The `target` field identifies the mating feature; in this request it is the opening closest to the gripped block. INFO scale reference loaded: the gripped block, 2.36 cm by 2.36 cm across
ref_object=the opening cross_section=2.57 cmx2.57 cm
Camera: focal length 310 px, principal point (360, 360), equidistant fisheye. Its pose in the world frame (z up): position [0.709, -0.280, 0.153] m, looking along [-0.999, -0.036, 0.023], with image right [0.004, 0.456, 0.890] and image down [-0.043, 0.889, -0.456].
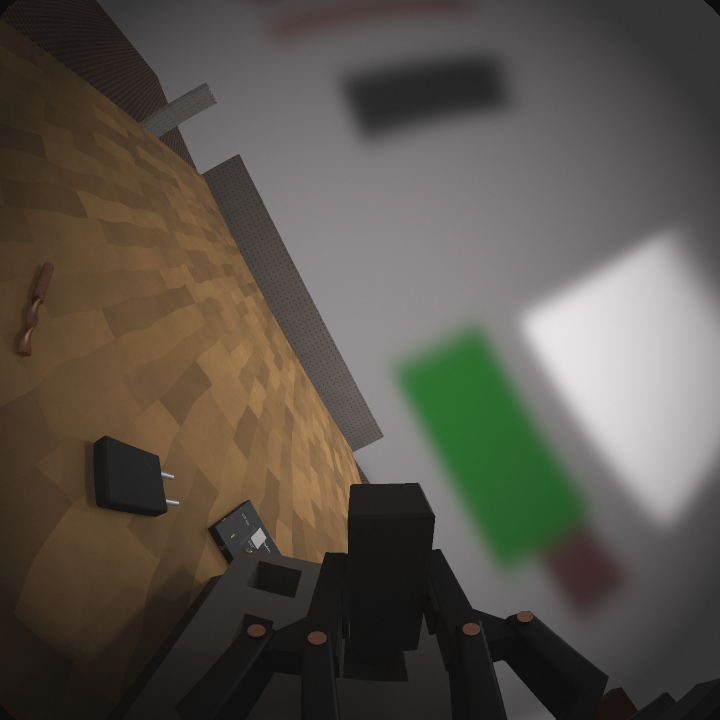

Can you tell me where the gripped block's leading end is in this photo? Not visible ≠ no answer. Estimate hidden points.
(382, 631)

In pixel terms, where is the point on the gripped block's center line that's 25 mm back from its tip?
(384, 589)

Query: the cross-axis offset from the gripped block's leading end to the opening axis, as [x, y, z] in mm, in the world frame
[0.0, 0.7, 0.9]

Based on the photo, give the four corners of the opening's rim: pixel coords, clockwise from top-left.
(345, 635), (401, 640), (408, 681), (343, 678)

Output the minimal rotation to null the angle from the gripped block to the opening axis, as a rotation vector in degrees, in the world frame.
[-10, -1, -2]

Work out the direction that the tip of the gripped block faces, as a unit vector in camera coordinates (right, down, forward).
[0.00, 1.00, 0.00]

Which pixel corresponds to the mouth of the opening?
(374, 658)

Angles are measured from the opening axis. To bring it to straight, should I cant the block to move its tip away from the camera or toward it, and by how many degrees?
Tip toward the camera, 5°

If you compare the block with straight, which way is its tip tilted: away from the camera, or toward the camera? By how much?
Away from the camera, 5 degrees

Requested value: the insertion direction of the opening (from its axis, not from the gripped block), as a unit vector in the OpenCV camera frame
[-0.18, 0.98, -0.04]

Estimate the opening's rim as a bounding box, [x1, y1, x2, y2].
[343, 635, 408, 681]

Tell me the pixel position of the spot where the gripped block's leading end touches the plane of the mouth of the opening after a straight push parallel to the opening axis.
(372, 658)

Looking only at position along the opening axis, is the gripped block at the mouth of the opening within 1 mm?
No

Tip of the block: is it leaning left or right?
Right.

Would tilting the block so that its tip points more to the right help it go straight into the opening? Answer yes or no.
no

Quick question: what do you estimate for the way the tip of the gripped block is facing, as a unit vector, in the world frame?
[-0.04, 0.89, -0.46]

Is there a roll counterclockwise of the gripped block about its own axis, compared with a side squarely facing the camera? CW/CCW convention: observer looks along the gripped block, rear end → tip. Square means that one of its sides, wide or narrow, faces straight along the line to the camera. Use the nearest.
Yes

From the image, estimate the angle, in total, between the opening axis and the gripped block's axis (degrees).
10°
